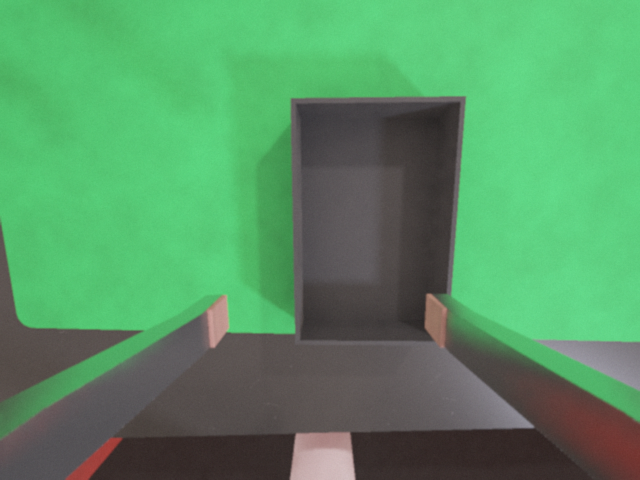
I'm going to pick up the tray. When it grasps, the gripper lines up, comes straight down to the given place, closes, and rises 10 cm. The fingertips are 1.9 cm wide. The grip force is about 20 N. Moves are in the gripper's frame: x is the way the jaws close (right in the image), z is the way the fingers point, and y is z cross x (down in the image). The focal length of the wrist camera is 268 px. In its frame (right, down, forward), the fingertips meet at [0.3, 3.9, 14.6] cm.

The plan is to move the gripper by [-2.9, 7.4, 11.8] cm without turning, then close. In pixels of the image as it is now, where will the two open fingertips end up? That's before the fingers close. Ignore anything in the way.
[245, 332] and [350, 332]

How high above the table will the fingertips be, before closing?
1.0 cm

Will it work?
No

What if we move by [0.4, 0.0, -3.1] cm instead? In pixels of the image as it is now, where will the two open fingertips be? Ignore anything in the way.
[212, 341] and [462, 341]

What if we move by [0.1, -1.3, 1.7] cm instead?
[238, 279] and [416, 278]

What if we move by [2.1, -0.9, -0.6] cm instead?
[264, 299] and [473, 299]

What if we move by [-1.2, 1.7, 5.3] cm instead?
[238, 303] and [381, 303]
